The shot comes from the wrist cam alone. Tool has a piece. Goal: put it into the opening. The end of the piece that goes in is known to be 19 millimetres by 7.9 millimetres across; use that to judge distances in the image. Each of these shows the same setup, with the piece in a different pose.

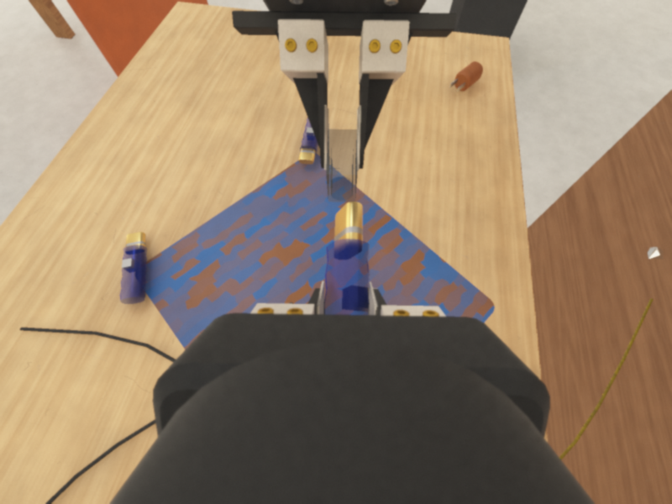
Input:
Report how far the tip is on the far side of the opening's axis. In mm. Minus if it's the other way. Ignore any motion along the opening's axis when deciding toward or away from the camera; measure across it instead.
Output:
1.8

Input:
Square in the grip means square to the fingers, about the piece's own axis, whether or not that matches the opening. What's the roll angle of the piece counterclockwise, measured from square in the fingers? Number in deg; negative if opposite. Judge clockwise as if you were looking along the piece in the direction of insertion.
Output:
-24.6

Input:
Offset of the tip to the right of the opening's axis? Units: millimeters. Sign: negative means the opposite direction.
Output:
3.3

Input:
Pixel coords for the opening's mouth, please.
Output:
[341, 189]

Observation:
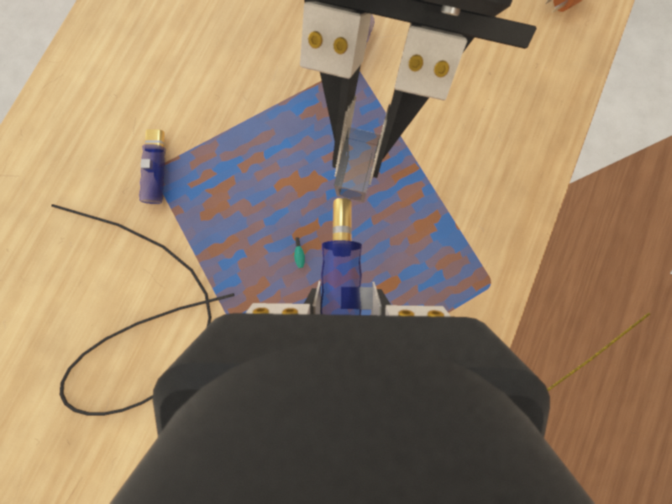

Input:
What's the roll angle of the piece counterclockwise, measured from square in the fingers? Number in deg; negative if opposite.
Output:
0.0

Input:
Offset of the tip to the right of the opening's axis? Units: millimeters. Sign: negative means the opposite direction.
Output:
-2.1

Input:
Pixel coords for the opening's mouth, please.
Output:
[350, 194]

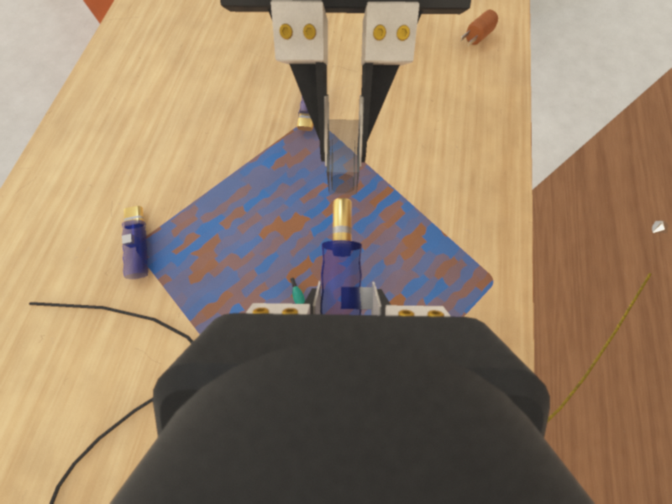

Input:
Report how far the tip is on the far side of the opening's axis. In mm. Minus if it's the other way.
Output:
0.0

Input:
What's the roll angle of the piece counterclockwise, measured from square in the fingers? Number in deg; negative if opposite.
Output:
0.0

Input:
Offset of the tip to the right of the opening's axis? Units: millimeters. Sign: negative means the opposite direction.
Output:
0.0

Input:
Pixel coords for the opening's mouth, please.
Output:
[342, 184]

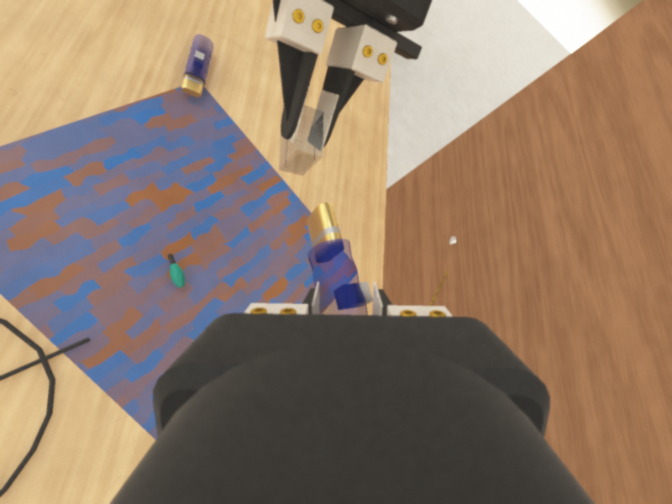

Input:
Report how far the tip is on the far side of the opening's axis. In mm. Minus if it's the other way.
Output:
-8.8

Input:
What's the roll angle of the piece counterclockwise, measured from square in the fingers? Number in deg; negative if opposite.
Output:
-29.2

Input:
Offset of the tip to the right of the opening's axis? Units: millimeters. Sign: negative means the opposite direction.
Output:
10.0

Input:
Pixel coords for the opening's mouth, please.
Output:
[299, 163]

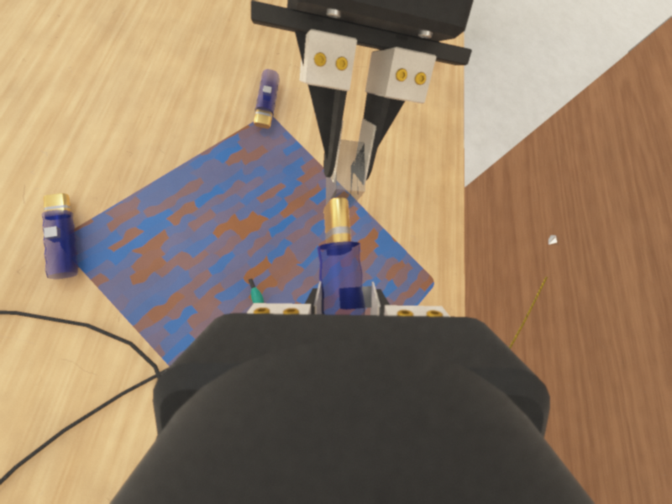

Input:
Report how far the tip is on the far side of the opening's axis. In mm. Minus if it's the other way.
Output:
-14.9

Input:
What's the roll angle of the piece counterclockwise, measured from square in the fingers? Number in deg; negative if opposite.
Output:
-15.7

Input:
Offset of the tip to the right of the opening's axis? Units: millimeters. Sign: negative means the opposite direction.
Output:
-4.1

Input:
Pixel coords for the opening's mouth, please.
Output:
[344, 199]

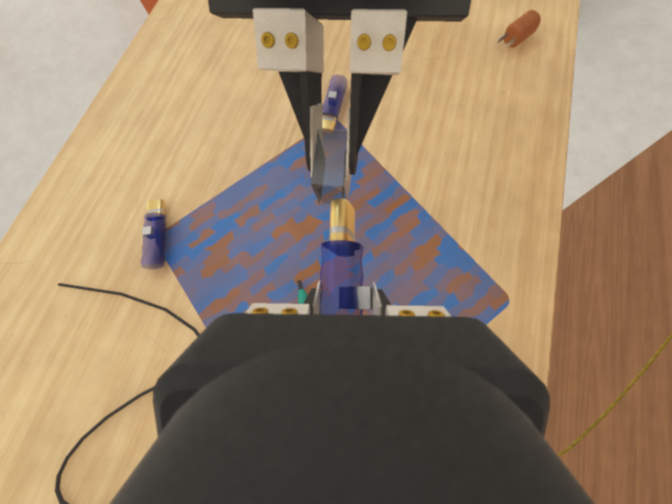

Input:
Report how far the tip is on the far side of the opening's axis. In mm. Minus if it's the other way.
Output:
3.2

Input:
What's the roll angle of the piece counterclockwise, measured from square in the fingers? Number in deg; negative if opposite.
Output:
15.7

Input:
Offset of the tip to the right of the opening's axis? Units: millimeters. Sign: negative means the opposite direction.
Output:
6.0

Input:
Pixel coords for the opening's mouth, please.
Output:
[330, 196]

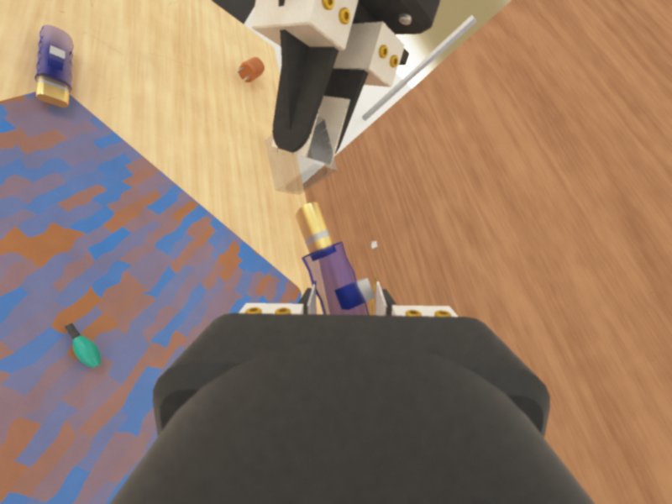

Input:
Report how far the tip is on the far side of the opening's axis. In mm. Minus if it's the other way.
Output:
2.7

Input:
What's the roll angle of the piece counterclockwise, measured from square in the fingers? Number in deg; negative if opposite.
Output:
-19.6

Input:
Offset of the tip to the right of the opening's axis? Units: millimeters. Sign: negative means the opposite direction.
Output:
-2.8

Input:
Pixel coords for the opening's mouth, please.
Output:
[305, 180]

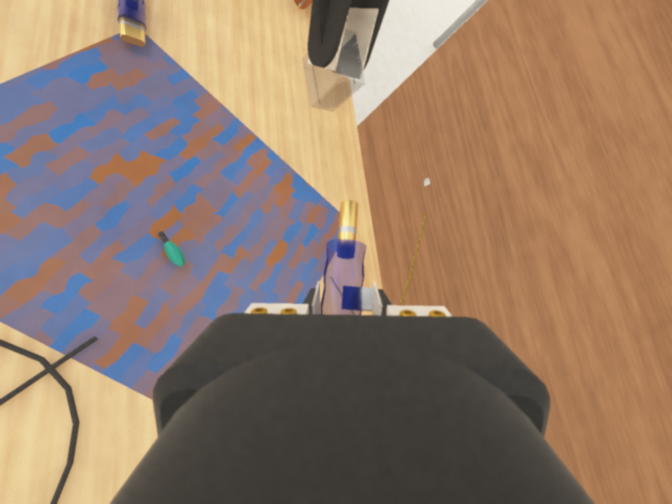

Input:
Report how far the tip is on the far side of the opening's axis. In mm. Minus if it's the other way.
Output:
1.7

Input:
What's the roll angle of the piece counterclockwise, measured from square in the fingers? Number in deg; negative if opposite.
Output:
0.1

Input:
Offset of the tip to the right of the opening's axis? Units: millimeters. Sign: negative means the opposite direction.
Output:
-3.7

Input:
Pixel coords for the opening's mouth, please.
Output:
[336, 95]
